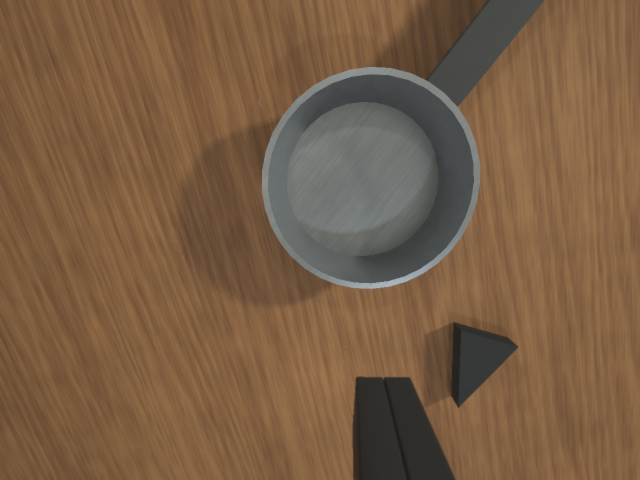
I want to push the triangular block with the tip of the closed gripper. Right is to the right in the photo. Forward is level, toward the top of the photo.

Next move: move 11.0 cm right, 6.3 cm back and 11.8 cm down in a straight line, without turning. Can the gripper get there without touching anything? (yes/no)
yes
